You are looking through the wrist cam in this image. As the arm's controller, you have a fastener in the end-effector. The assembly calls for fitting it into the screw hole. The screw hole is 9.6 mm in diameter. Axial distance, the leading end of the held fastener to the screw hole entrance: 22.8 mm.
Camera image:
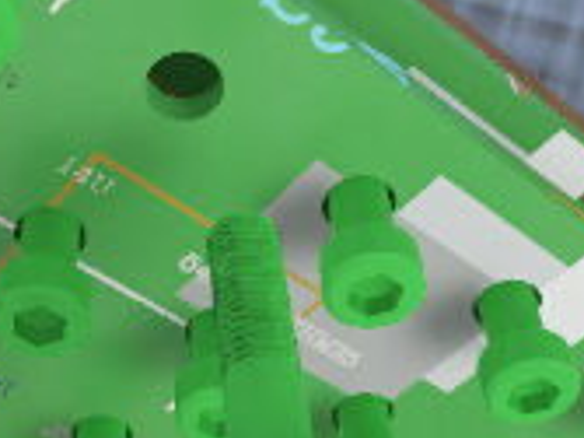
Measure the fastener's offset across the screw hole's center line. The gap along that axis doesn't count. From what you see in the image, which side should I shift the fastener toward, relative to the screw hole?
The left

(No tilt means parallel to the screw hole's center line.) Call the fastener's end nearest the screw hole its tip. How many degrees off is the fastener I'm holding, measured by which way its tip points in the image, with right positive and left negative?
-3°

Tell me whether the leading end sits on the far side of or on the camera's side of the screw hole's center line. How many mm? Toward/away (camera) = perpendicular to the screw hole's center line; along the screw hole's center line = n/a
Far side, 4.6 mm

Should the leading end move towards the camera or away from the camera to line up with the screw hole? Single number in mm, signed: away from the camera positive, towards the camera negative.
-4.6
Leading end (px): (242, 238)
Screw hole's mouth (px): (184, 87)
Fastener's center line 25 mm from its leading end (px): (265, 411)
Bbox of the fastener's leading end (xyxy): [206, 210, 277, 264]
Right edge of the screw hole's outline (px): (224, 85)
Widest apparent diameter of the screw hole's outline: 80 px
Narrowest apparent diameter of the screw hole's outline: 69 px
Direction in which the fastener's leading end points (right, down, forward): [-0.05, -0.71, 0.70]
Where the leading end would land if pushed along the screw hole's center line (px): (234, 117)
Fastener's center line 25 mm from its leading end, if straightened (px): (253, 410)
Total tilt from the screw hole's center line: 3°
